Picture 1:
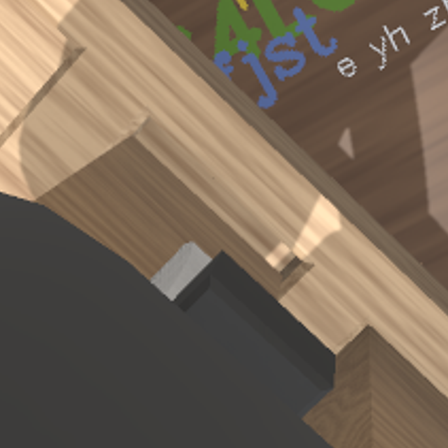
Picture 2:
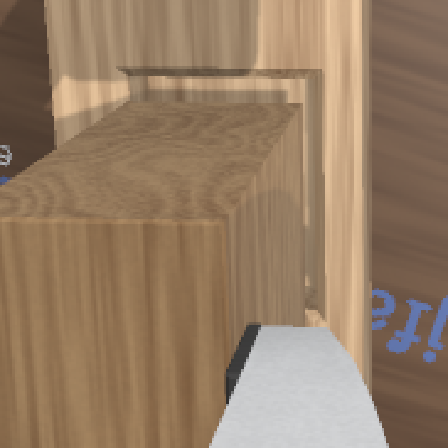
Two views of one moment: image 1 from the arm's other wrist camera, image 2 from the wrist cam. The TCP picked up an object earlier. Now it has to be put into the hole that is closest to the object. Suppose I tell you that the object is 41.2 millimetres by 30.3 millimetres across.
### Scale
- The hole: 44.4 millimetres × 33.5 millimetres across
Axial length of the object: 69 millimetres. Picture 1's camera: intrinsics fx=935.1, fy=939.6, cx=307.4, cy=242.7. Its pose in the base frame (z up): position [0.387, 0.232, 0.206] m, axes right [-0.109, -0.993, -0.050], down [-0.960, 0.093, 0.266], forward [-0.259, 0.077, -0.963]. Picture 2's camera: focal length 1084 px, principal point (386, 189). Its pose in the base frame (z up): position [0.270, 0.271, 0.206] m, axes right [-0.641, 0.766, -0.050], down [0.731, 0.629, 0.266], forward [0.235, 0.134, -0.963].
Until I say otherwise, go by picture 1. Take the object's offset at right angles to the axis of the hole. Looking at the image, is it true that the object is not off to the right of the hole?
Yes
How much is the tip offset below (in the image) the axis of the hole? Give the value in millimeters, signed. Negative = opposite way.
-0.1
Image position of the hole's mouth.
(172, 247)
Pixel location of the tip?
(159, 257)
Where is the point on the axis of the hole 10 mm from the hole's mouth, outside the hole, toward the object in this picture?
(163, 260)
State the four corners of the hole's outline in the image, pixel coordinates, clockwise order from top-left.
(146, 117), (302, 264), (197, 368), (43, 230)
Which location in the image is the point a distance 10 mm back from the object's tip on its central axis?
(148, 272)
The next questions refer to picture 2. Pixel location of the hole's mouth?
(223, 199)
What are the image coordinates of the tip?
(219, 216)
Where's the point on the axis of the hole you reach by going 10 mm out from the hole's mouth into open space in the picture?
(211, 214)
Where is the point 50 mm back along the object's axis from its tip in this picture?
(144, 325)
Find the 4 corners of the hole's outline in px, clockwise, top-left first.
(125, 78), (311, 80), (315, 313), (139, 309)
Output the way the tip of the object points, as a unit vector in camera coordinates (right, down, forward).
[0.05, -0.27, 0.96]
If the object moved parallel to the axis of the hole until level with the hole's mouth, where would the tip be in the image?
(227, 204)
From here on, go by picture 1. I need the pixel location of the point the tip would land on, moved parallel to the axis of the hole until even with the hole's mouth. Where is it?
(166, 246)
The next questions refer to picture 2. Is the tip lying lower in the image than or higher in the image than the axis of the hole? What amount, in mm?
lower, 1.0 mm
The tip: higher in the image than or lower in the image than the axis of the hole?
lower
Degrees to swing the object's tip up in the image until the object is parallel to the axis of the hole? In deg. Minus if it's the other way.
0
